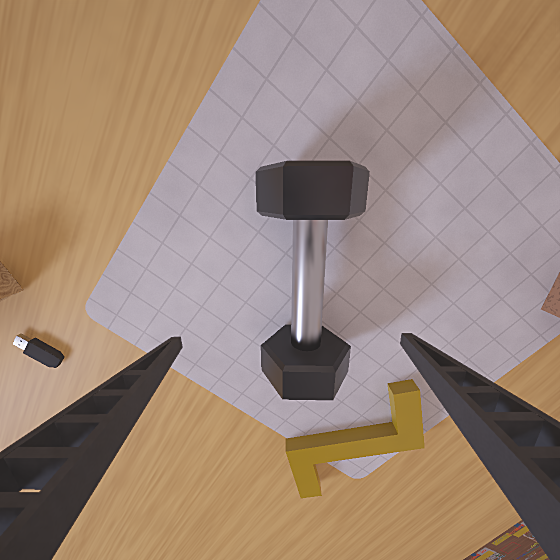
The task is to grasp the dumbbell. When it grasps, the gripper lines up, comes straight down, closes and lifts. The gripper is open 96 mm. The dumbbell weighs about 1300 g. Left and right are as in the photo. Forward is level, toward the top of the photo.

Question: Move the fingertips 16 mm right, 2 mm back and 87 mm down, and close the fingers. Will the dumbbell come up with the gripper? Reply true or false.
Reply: true

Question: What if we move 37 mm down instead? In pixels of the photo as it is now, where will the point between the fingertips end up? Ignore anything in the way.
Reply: (288, 304)

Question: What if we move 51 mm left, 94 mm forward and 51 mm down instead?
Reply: (191, 126)

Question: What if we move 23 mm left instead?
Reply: (237, 339)

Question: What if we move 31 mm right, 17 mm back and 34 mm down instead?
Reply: (341, 333)

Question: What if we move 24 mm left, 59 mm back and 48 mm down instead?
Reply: (254, 375)

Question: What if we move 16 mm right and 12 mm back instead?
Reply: (324, 363)

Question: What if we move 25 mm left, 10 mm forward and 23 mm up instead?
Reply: (216, 351)

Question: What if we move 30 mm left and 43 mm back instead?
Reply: (229, 414)
